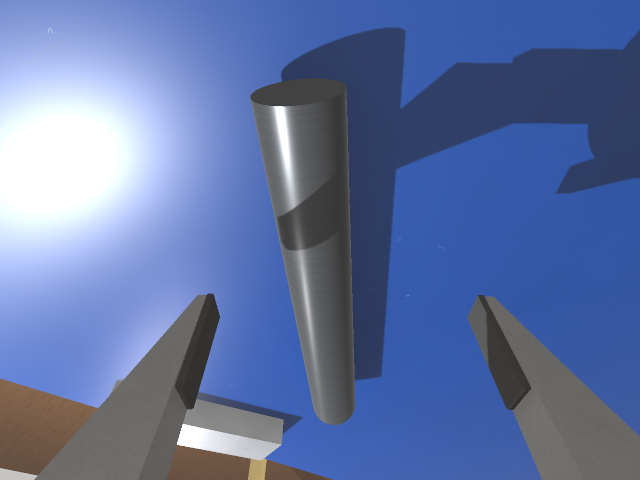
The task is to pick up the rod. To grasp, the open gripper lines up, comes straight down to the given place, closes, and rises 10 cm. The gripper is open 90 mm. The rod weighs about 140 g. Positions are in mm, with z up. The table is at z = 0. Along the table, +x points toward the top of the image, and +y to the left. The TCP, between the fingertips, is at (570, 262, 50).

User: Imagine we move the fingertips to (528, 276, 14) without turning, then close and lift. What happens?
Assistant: It's held firmly, and lifts cleanly.

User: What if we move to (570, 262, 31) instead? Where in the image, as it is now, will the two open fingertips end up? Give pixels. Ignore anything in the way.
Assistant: (228, 268) and (454, 269)

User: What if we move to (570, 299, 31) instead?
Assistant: (136, 268) and (363, 269)

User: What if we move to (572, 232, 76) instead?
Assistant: (300, 371) and (611, 372)

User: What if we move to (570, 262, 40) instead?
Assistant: (223, 284) and (462, 285)
